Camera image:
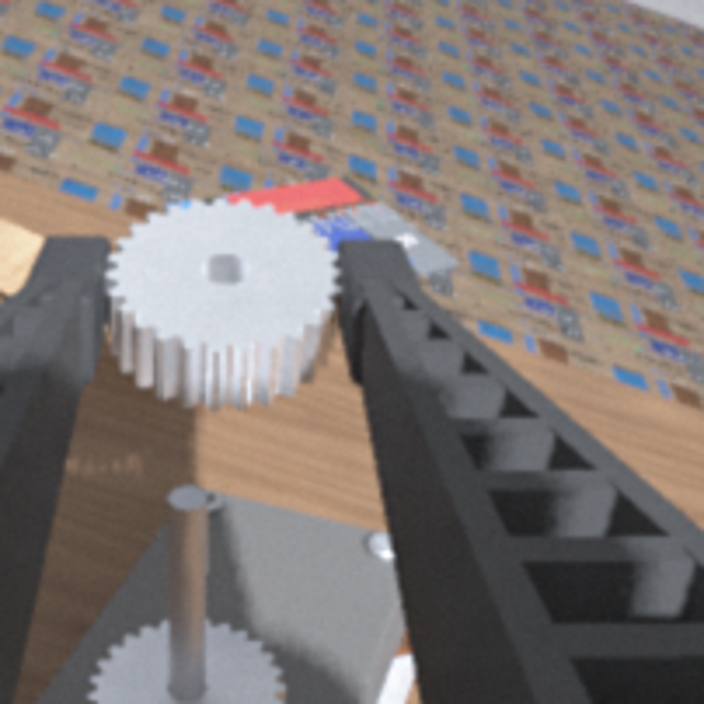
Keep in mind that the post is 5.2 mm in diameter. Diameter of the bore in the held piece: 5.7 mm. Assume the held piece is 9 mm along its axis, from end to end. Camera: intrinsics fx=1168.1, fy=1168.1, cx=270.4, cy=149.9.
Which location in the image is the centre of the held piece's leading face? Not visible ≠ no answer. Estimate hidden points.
[223, 327]
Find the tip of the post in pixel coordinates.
[188, 497]
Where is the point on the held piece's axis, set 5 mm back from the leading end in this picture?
[224, 296]
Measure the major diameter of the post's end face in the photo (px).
38
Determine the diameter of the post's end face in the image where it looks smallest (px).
23
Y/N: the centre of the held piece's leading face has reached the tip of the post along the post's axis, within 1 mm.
No
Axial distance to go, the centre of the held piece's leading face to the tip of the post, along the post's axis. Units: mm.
28.0 mm
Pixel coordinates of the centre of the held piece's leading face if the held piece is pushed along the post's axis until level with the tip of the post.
[220, 516]
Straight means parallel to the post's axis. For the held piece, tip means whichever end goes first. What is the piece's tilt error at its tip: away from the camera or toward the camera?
The tip is off by 15° away from the camera.
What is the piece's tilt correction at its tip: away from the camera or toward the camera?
The tip needs 15° toward the camera.
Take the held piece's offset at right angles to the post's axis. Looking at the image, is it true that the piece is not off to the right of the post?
No
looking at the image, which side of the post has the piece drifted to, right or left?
right
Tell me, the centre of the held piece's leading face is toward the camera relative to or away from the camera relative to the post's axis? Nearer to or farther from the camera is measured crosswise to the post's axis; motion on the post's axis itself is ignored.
Toward
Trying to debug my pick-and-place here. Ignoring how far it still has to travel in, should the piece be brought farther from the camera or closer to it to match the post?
Farther
